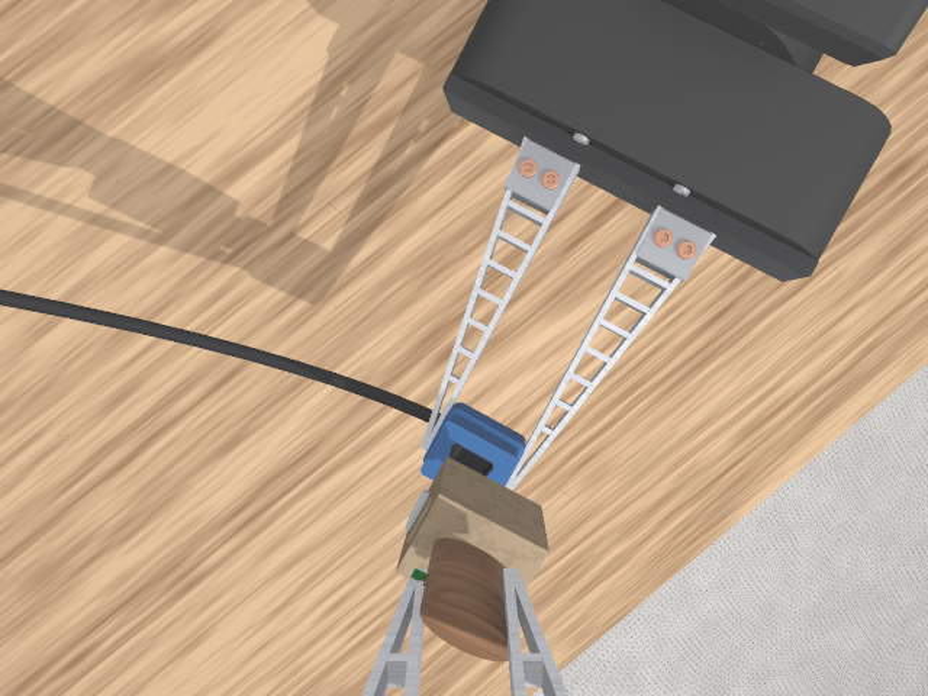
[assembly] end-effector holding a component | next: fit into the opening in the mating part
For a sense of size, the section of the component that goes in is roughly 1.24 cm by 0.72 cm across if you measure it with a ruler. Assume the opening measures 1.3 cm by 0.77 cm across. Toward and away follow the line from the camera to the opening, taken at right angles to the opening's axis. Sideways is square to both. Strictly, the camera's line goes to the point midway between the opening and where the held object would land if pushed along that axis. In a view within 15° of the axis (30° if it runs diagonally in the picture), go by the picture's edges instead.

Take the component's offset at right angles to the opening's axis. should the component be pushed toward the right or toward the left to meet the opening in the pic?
toward the left

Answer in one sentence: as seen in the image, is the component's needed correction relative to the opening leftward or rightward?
Its needed correction is leftward.

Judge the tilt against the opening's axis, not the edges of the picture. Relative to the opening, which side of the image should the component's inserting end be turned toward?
Right

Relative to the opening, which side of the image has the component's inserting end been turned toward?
Left
